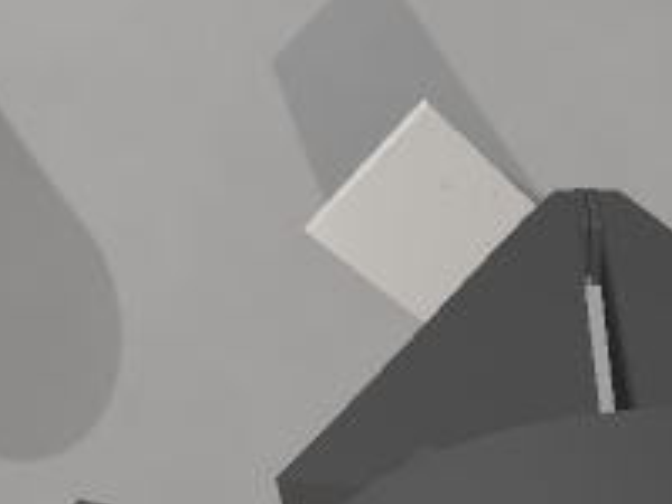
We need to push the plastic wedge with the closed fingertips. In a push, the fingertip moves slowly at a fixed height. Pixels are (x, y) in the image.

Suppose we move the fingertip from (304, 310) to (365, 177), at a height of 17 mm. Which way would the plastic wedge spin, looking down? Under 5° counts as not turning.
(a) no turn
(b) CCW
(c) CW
c
